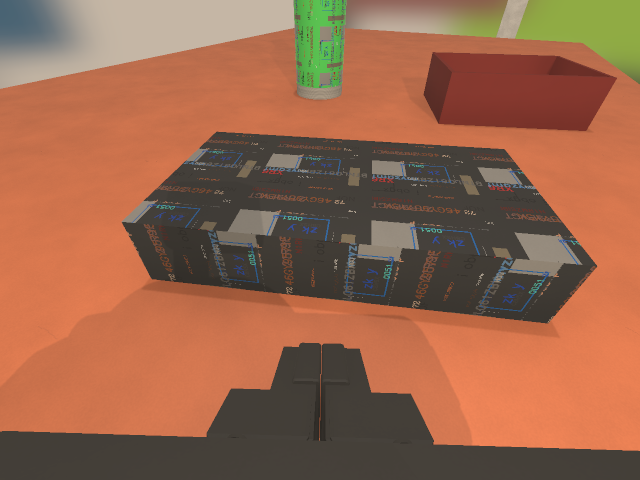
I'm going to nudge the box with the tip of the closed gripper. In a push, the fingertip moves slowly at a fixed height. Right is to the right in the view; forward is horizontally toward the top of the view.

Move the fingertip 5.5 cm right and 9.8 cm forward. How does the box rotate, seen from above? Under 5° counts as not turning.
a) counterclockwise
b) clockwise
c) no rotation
a
